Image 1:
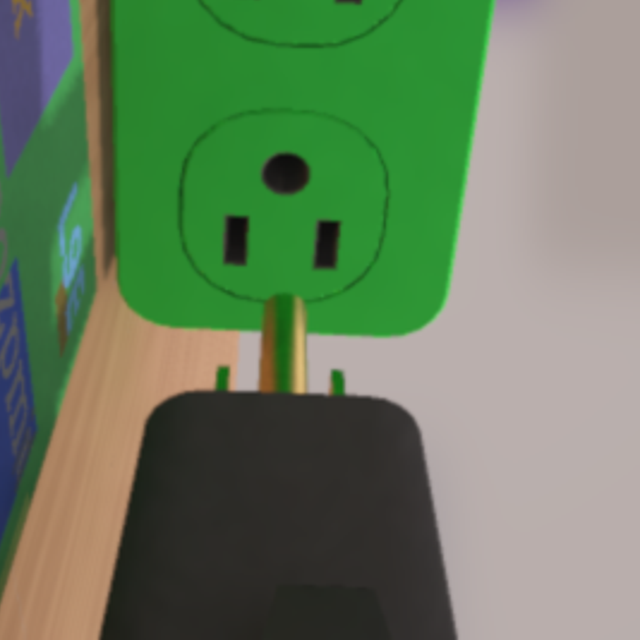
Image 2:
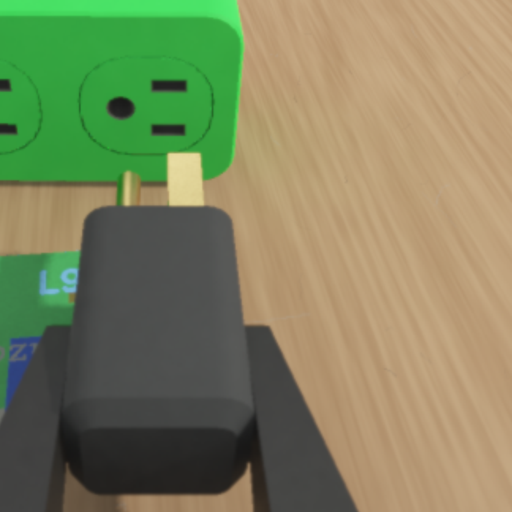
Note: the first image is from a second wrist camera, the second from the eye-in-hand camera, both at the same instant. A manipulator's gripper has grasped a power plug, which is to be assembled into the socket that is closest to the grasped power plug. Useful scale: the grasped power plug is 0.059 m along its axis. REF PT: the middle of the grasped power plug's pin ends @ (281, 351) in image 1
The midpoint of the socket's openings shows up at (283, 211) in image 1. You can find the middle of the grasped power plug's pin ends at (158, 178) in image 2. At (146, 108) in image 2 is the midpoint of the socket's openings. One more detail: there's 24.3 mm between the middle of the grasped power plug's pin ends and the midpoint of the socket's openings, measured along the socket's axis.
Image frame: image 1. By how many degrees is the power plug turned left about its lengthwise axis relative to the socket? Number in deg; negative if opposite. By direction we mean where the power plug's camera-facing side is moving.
0
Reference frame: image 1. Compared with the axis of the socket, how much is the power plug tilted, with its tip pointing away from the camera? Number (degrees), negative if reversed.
0
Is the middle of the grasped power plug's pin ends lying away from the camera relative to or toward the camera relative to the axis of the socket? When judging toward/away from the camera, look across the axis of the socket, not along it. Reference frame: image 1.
Away
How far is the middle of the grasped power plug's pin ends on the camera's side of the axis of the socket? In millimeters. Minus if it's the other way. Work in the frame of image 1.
-3
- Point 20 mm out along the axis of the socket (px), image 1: (281, 305)
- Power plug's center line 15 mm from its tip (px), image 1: (279, 462)
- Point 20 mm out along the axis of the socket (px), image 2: (145, 165)
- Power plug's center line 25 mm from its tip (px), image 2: (158, 274)
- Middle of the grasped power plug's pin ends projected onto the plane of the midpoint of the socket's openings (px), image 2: (158, 107)
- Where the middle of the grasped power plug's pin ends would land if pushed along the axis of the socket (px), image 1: (284, 228)
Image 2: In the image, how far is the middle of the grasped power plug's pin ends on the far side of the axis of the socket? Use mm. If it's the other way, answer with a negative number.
0
